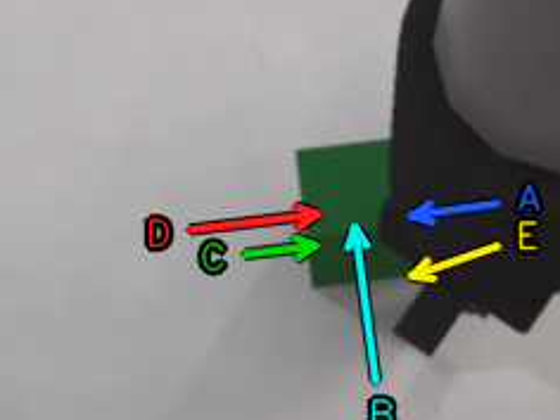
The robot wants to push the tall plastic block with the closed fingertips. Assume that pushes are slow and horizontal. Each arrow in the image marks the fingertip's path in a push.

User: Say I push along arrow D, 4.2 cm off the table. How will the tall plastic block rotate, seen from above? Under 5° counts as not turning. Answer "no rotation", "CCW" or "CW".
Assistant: no rotation
